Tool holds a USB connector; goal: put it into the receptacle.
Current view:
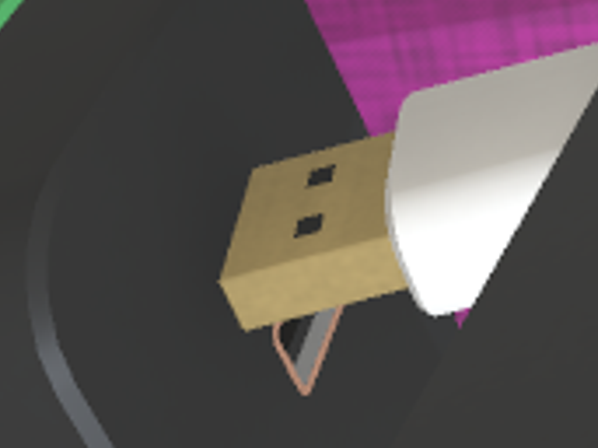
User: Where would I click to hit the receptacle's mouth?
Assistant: (315,300)

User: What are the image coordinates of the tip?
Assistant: (246,247)

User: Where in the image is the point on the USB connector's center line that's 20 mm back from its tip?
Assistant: (529,172)

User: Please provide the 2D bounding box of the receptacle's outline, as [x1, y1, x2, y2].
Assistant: [275, 217, 351, 389]

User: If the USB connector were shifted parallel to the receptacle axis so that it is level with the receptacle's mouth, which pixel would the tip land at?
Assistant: (233,250)

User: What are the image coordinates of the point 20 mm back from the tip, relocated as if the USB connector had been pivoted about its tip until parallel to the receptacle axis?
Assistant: (519,183)

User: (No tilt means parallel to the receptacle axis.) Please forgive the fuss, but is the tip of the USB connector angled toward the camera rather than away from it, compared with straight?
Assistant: Yes

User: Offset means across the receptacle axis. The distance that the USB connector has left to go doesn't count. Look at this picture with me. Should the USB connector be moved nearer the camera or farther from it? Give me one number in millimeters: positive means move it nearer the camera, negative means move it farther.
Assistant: -11 mm

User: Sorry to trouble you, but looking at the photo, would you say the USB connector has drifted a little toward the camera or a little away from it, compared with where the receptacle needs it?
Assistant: toward

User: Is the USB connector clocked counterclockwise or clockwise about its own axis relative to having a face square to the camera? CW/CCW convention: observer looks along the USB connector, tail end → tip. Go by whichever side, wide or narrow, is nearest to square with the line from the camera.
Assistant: counterclockwise

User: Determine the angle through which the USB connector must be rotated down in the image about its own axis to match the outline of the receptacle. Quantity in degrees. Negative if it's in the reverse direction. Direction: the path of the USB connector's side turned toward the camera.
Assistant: -1
